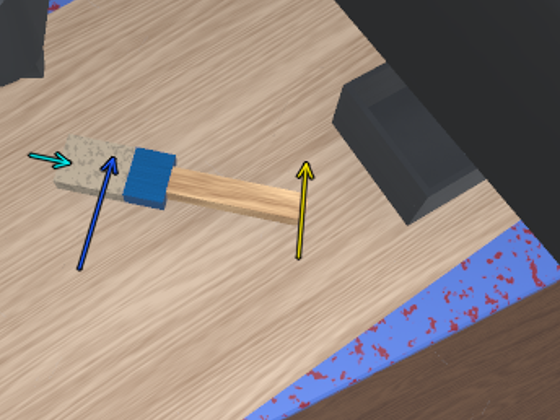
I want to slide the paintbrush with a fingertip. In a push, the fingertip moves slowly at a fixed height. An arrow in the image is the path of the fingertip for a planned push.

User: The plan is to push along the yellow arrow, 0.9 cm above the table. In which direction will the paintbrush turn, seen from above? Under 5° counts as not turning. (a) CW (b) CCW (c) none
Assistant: b
